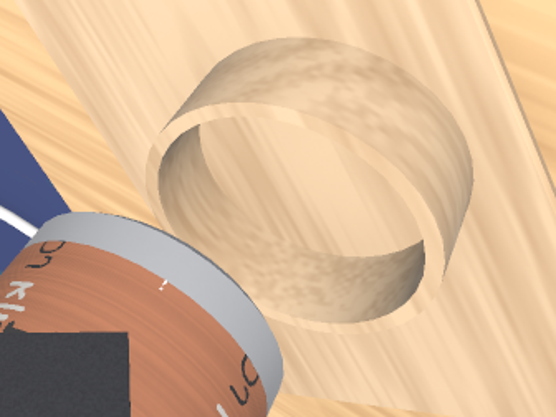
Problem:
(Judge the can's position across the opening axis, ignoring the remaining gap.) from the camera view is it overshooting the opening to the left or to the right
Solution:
to the left

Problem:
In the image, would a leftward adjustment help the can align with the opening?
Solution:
No

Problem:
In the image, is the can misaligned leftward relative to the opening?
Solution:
Yes

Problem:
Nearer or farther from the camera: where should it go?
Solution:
farther

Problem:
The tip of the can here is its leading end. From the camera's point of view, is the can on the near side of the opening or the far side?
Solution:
The near side.
